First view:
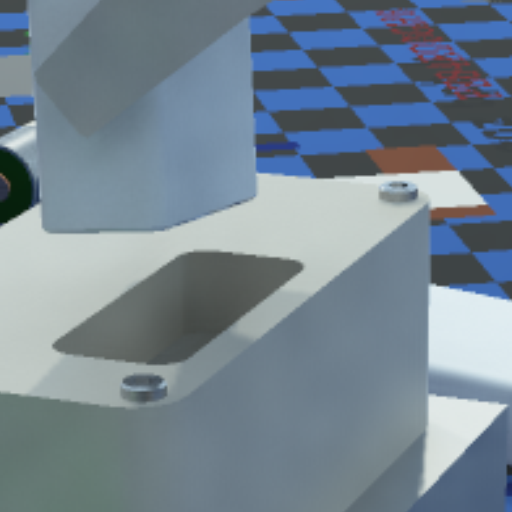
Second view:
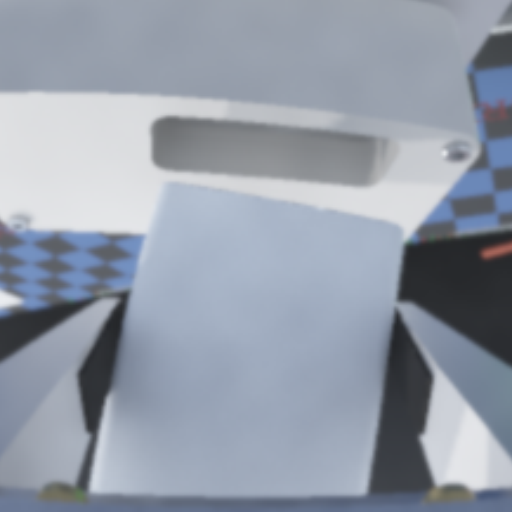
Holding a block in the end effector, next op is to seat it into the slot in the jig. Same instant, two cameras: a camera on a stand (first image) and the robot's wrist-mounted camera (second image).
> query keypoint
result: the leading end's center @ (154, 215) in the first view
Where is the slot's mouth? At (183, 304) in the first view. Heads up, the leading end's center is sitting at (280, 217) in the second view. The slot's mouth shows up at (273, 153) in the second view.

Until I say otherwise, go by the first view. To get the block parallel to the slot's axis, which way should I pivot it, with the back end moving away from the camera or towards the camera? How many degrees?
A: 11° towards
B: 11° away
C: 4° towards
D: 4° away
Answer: A

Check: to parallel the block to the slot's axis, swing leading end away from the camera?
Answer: Yes

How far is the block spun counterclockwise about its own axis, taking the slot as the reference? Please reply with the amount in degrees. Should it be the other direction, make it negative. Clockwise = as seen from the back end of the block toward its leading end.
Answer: 7

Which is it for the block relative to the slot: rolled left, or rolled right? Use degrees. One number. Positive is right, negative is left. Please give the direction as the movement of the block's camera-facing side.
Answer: 7
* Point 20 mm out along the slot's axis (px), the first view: (179, 163)
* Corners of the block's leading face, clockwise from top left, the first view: (40, 233), (149, 200), (257, 198), (160, 232)
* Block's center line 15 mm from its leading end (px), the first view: (148, 103)
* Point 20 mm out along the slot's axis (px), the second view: (272, 242)
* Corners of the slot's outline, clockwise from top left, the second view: (149, 114), (407, 141), (376, 189), (151, 170)
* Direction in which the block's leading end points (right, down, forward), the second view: [0.16, -0.96, 0.21]
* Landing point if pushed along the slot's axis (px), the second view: (281, 162)
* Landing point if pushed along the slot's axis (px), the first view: (157, 306)
